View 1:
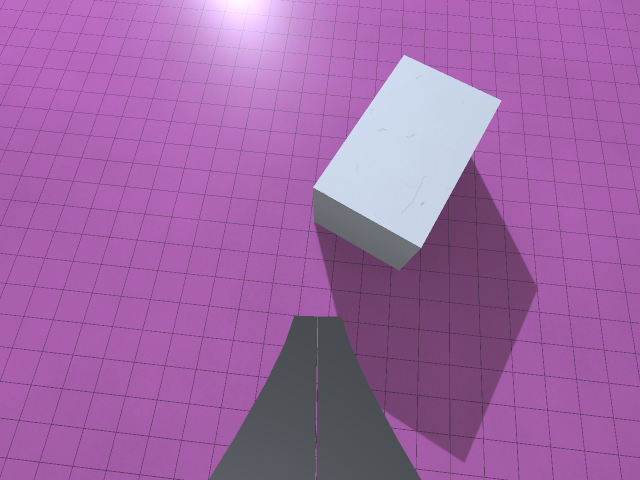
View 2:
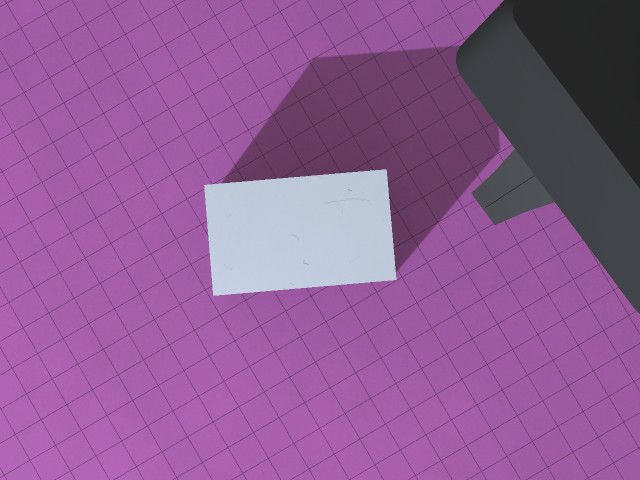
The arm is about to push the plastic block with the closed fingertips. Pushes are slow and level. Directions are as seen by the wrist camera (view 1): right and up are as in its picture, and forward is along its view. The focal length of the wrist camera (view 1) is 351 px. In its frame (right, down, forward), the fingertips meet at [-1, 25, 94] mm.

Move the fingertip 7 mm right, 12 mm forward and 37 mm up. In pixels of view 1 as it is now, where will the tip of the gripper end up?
[341, 201]

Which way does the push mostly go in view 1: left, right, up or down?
up

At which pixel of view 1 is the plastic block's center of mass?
[401, 165]

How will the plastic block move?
It slides, and turns clockwise by about 10° (seen from above).

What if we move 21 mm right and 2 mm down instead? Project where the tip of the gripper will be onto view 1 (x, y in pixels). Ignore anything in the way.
[397, 342]

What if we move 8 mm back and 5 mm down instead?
[317, 364]
